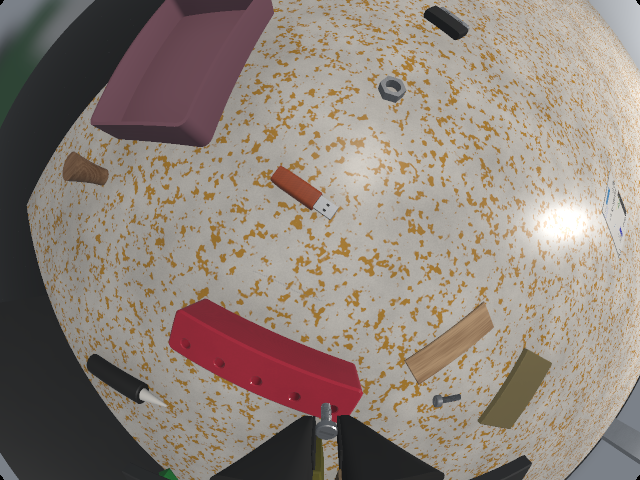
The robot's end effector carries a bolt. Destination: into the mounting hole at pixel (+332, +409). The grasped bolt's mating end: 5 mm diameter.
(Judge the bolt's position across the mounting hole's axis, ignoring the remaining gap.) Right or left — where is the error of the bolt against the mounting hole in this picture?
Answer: Left

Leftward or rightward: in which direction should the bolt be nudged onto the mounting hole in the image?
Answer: Rightward

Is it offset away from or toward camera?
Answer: Toward

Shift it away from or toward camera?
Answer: Away

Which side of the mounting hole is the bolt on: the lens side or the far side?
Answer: the lens side
